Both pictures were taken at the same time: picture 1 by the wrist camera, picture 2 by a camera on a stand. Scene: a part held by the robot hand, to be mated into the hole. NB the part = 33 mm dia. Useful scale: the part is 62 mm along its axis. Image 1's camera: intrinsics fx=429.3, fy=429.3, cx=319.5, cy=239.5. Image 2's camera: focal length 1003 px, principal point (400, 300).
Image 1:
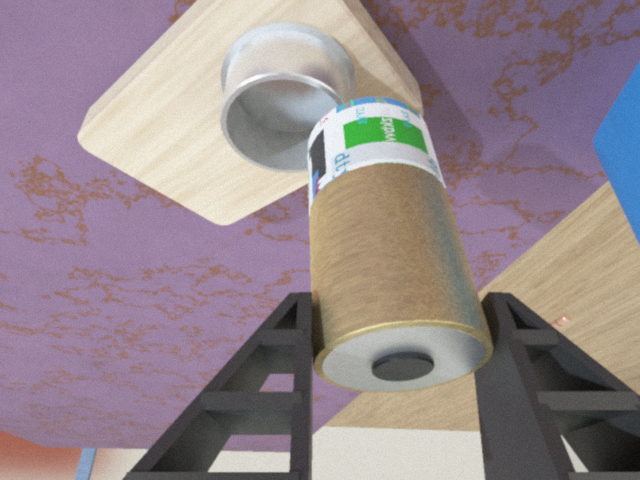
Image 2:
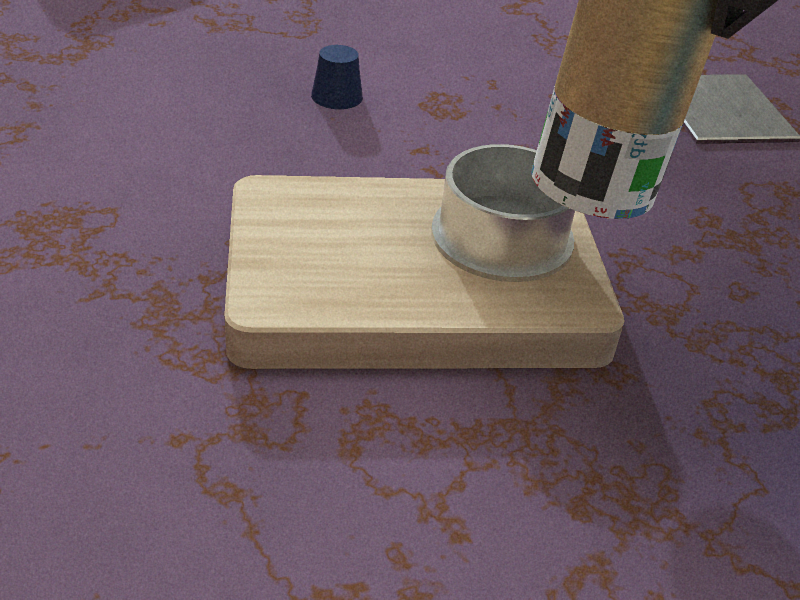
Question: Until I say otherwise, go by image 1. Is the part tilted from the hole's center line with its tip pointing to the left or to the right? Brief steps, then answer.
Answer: Tip at (367, 149)
50 mm back along its center line: (393, 311)
If it were straight, that would be at (382, 321)
The difference has a component of 9.1 px to the right
At about 4.87 px/mm, that's 9.1 / 4.87 = 1.9 mm
Its back end leans asin(1.9 / 50) = 2° that way, so its tip points to the left
Answer: Left
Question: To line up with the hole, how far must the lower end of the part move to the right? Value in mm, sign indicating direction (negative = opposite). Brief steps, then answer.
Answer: Tip at (367, 149), hole at (286, 130)
Gap along the axis ≈ 7.6 mm
Pushed straight in, it lands at (366, 129)
Its miss has a component of 79.7 px to the right
Scale that way ≈ 3.53 px/mm
Offset = 79.7 / 3.53 = 22.6 mm
Answer: -22.6
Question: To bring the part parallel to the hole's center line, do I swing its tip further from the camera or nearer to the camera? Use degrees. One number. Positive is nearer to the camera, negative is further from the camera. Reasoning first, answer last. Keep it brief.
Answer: If it were straight, the part would be seen about 46° from end-on
It's seen about 41° from end-on
Its back end leans 46 - 41 = 5° nearer to the camera, so its tip points further from the camera
Answer: 5
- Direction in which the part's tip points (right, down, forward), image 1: [-0.04, -0.78, 0.62]
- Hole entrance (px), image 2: (512, 179)
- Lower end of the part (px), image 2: (592, 185)
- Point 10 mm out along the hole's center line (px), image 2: (518, 148)
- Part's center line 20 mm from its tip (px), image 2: (614, 117)
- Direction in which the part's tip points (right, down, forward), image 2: [-0.16, 0.79, 0.59]
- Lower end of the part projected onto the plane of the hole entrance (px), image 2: (586, 209)
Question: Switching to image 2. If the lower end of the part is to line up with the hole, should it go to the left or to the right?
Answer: Left
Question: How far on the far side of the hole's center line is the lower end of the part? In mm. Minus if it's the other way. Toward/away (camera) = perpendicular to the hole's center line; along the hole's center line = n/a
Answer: -7.7
